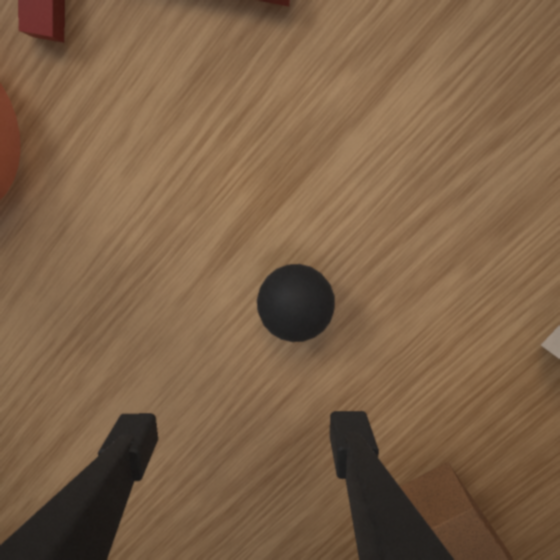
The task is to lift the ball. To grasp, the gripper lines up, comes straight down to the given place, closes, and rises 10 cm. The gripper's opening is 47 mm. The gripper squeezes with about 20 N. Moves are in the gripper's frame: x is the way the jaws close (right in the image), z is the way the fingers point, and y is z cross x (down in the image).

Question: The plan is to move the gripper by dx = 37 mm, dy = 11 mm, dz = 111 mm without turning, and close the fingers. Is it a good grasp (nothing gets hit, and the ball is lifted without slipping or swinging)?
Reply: No.

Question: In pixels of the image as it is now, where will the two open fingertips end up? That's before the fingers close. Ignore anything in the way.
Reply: [285, 314] and [372, 313]

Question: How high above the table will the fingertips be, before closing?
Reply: 29 mm

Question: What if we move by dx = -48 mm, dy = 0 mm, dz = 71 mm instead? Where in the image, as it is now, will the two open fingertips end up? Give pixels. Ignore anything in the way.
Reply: [93, 325] and [201, 324]

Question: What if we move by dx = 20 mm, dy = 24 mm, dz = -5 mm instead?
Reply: [234, 509] and [401, 507]
